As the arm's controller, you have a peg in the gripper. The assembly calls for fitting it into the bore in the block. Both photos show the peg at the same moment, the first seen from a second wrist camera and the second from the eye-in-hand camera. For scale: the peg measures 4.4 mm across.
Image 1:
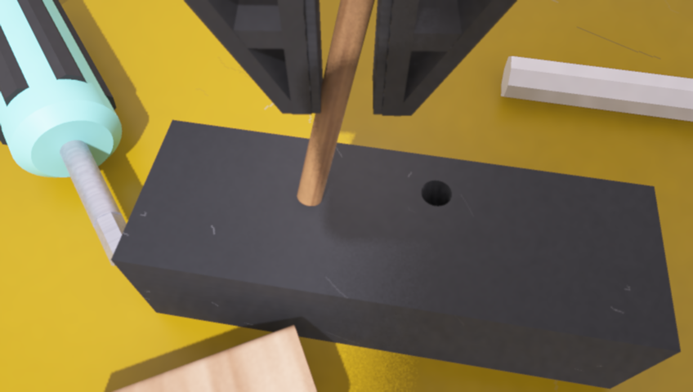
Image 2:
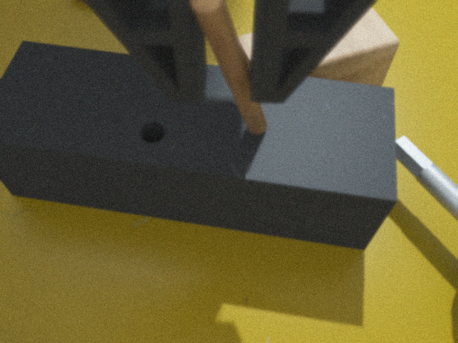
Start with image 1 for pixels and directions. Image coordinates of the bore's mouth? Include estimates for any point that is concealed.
(436,193)

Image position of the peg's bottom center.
(309,197)

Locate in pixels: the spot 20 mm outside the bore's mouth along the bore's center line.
(456,122)

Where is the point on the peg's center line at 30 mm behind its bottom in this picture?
(346,45)

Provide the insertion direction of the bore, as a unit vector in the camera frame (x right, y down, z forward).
[-0.01, 0.53, 0.85]

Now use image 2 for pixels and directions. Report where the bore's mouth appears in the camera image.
(152,132)

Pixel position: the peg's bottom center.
(257,125)

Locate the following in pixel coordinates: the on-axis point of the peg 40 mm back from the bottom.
(214,17)

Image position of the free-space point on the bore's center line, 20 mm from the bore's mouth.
(138,66)

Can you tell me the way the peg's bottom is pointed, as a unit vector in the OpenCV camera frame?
[0.20, 0.28, 0.94]

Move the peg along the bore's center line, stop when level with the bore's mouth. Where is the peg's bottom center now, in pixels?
(256,127)

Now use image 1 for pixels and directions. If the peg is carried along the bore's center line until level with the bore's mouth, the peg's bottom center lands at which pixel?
(309,199)

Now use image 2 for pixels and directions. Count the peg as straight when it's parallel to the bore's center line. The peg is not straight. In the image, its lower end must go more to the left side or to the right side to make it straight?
left

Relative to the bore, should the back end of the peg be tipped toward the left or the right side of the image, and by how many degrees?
Toward the right side, 13.4 degrees

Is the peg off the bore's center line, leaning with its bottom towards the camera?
no

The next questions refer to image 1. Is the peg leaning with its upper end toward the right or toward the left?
Its upper end is leaning toward the right.

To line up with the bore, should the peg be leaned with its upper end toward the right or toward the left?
Its upper end should be leaned toward the left.
